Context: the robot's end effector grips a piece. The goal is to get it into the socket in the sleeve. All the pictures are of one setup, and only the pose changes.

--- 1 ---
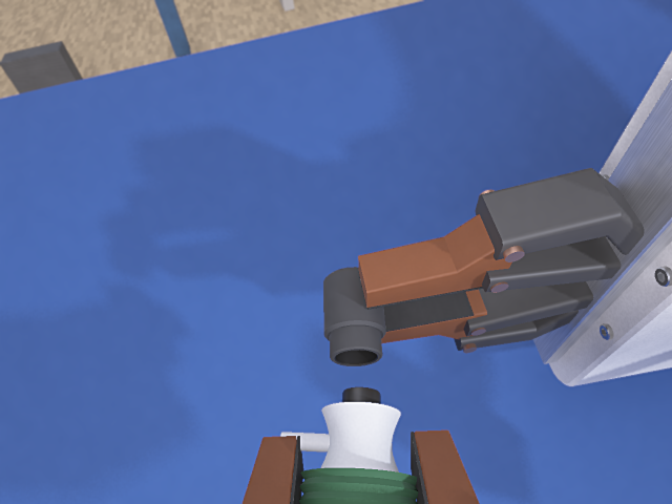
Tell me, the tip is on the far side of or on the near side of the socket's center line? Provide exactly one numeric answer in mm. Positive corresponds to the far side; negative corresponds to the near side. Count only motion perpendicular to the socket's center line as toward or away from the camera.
1.8
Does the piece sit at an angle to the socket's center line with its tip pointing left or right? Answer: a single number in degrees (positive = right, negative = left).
5
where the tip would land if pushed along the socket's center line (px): (359, 360)
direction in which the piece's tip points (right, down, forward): [0.05, -0.84, 0.54]
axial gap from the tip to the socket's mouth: 8.9 mm

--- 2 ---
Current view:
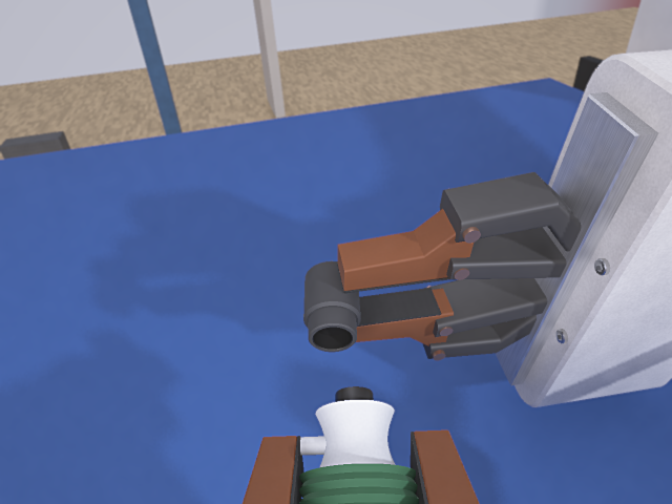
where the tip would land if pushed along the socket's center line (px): (350, 338)
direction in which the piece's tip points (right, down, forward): [-0.02, -0.81, 0.59]
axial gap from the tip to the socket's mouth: 17.3 mm

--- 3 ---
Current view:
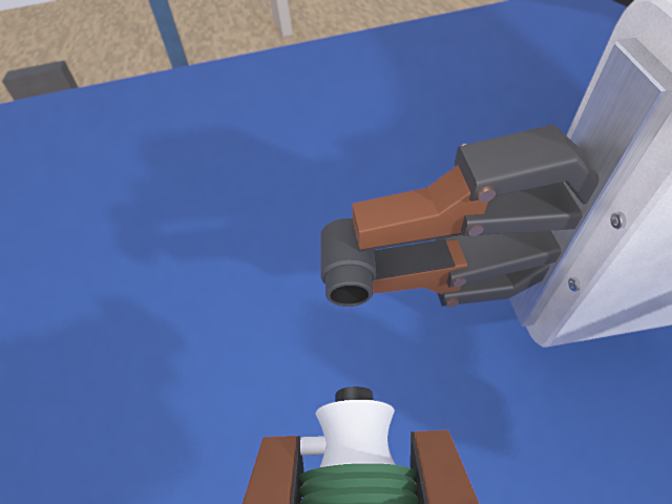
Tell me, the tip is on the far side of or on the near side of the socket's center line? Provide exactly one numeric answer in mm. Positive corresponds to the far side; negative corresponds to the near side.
0.0
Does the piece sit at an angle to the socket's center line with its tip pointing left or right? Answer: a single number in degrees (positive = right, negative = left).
0
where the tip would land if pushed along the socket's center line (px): (349, 295)
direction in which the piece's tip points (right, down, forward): [-0.02, -0.81, 0.59]
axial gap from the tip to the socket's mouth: 30.0 mm

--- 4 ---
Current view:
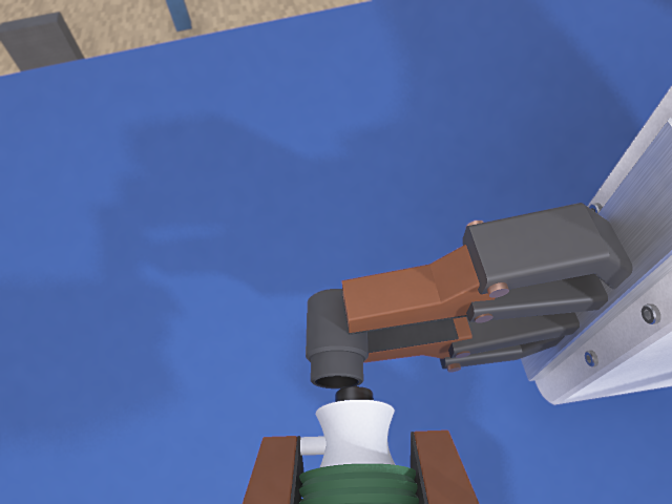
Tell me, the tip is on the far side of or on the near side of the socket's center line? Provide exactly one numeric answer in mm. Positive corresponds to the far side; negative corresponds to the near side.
0.1
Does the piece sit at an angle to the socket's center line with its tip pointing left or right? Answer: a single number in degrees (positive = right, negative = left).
-1
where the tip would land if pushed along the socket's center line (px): (353, 382)
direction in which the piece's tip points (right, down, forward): [-0.02, -0.81, 0.59]
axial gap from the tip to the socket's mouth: 2.8 mm

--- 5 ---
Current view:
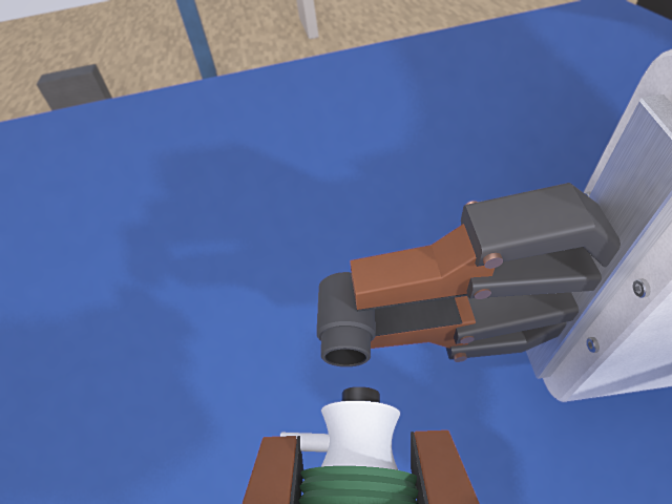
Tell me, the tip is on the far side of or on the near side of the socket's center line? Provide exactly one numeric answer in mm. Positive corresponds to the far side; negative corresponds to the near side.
-3.5
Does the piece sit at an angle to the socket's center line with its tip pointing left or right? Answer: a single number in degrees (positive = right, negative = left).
2
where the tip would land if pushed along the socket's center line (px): (360, 352)
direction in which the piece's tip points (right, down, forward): [0.05, -0.83, 0.56]
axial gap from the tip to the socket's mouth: 11.3 mm

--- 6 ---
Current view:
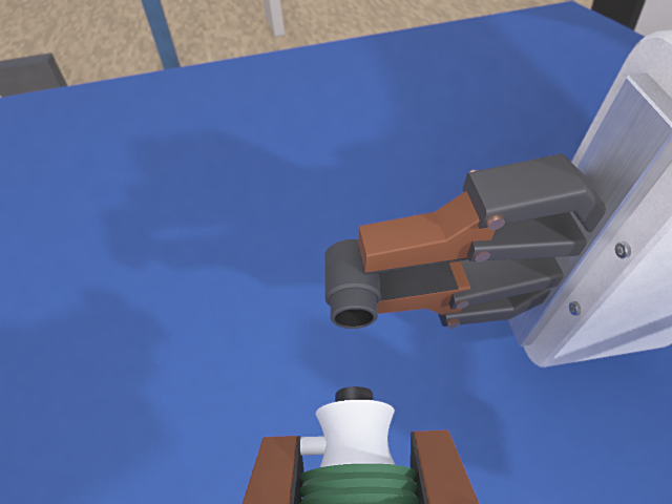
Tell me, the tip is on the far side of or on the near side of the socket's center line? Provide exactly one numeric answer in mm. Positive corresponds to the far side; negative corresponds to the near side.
-3.2
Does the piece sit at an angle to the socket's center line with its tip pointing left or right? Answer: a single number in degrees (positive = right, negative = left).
0
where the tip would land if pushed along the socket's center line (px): (350, 313)
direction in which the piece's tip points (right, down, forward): [-0.02, -0.81, 0.59]
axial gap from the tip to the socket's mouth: 23.8 mm

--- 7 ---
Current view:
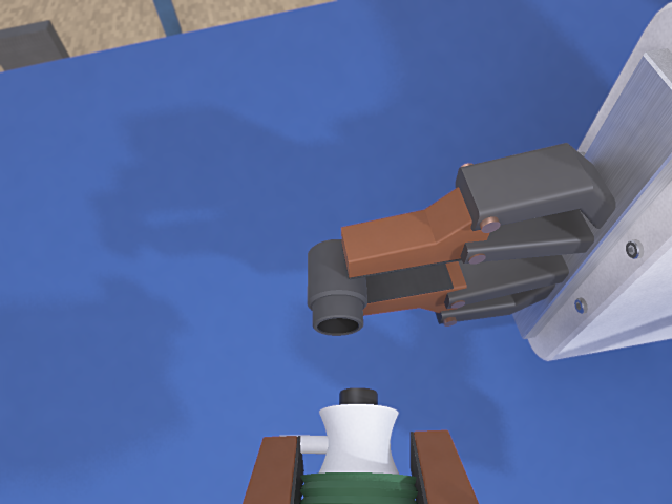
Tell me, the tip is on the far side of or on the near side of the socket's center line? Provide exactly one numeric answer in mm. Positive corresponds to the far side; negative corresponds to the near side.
2.0
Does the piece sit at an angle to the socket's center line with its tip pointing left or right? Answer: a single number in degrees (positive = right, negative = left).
3
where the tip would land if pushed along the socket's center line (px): (355, 328)
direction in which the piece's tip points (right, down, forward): [0.02, -0.86, 0.51]
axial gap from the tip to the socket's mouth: 17.8 mm

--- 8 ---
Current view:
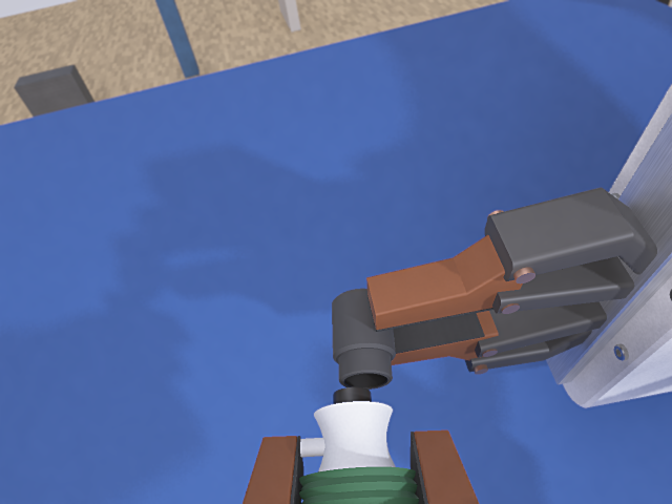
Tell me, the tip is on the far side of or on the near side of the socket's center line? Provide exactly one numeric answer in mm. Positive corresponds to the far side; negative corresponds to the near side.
0.3
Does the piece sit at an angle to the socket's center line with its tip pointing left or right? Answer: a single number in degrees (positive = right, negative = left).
-1
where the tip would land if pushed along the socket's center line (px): (351, 382)
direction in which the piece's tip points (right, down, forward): [-0.05, -0.83, 0.56]
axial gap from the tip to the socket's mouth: 2.8 mm
